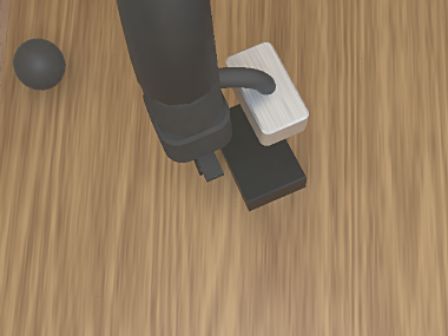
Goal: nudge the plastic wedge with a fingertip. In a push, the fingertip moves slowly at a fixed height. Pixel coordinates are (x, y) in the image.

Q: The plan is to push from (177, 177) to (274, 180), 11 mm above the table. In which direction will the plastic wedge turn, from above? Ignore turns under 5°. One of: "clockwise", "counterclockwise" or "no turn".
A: counterclockwise

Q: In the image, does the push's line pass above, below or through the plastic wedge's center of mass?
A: Below it

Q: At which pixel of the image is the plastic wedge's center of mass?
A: (260, 161)

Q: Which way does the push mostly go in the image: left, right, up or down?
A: right
